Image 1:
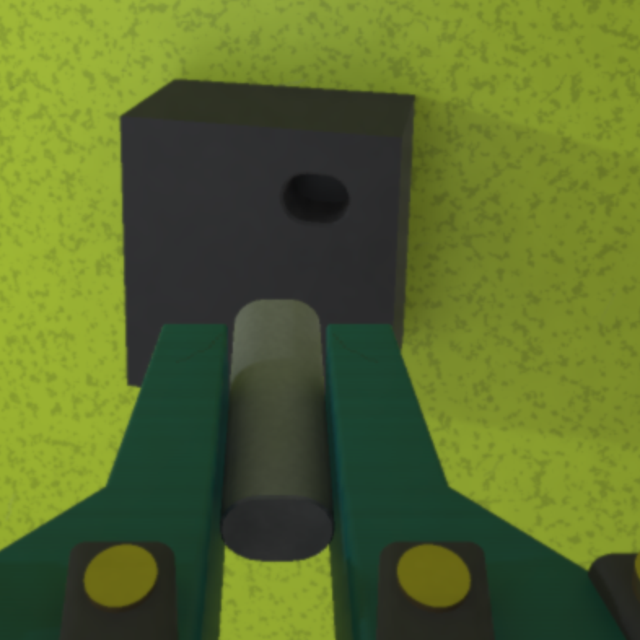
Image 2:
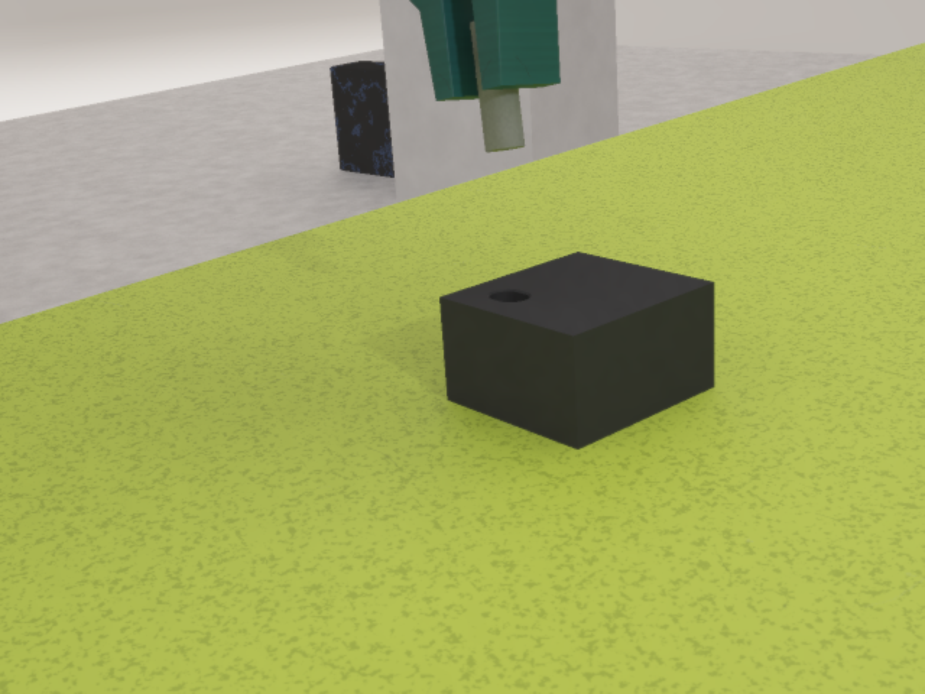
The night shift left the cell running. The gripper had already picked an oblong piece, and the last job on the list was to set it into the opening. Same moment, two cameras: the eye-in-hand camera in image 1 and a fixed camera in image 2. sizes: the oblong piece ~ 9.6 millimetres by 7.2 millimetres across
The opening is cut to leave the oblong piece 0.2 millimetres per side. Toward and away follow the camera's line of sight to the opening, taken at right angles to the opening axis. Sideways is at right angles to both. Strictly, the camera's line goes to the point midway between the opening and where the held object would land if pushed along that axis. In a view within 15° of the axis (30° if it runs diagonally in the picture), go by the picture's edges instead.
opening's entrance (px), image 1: (315, 199)
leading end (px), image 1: (277, 325)
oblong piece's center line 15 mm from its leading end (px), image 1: (277, 418)
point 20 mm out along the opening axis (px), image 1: (287, 255)
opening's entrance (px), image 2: (509, 295)
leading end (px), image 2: (505, 149)
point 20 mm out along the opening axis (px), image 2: (504, 209)
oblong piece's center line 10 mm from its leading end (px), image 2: (499, 103)
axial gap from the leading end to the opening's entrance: 33 mm
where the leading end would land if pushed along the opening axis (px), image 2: (513, 291)
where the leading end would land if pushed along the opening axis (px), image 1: (325, 218)
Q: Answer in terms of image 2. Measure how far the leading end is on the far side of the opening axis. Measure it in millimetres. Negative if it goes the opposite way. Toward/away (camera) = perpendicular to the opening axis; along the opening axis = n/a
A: 3
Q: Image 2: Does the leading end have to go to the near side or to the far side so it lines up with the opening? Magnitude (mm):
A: 3 mm to the near side
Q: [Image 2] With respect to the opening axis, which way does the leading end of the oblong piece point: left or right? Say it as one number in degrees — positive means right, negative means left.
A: 3
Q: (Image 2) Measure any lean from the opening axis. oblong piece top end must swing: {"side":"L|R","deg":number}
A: {"side":"R","deg":3}
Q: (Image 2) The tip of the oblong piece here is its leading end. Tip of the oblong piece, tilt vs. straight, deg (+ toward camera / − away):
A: 14°
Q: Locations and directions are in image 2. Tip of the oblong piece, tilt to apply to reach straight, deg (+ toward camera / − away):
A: -14°
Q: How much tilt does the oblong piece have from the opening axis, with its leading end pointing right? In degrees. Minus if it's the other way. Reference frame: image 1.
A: -14
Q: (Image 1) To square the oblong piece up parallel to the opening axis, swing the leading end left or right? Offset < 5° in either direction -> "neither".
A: right
